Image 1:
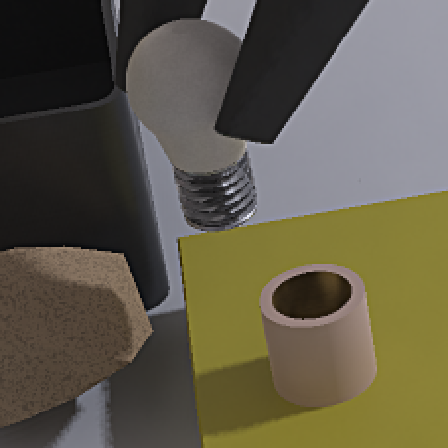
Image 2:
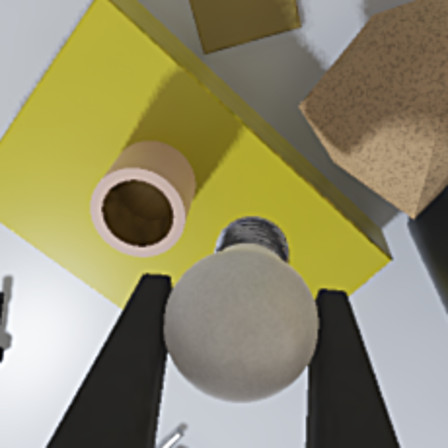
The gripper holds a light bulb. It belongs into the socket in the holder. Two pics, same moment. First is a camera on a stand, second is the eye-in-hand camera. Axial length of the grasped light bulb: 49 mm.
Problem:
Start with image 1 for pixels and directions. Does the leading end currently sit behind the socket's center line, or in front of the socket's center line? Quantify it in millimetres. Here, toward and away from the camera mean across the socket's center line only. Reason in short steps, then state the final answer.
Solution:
Image 1: leading end at [220, 210], socket at [312, 294]
Image 2: leading end at [253, 248], socket at [137, 214]
Let g be the gap along the axis, d the offset away from image 1's camera, and s the offset to the right in image 1
s ≈ -16.3 mm
In image 1 it looks 22.2 mm out along the axis: 0.81 g + 0.58 d + 0.01 s = 22.2
In image 2 it looks 26.6 mm across the axis (right is positive): 0.98 d - 0.21 s = 26.6
Solving: g = 10.7 mm, d = 23.6 mm
Answer: 23.6 mm behind
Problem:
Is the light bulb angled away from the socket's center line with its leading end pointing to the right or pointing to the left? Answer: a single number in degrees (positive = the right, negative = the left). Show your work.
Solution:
Leading end at [220, 210]
30 mm back along its center line: [197, 101]
If it were straight, that would be at [198, 96]
The difference has a component of 2.4 px to the left
At about 4.75 px/mm, that's 2.4 / 4.75 = 0.5 mm
Its rear end leans asin(0.5 / 30) = 1° that way, so its leading end points to the right
Answer: 1
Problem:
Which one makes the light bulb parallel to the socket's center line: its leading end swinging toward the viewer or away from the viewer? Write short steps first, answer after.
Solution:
Leading end at [220, 210]
30 mm back along its center line: [197, 101]
If it were straight, that would be at [198, 96]
The difference has a component of 3.8 px toward the viewer
At about 2.31 px/mm, that's 3.8 / 2.31 = 1.6 mm
Its rear end leans asin(1.6 / 30) = 3° that way, so its leading end points away from the viewer
Answer: Toward
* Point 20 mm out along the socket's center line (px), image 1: [299, 220]
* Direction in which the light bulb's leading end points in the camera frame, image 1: [0.02, 0.79, 0.61]
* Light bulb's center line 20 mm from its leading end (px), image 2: [247, 288]
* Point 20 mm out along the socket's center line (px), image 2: [119, 250]
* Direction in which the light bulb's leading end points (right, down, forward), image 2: [0.06, -0.49, 0.87]
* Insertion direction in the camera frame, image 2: [0.03, -0.53, 0.85]
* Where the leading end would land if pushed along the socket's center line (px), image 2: [254, 229]
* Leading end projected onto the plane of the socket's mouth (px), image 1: [228, 248]
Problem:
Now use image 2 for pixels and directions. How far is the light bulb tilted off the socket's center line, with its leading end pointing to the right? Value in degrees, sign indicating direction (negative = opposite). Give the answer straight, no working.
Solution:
2
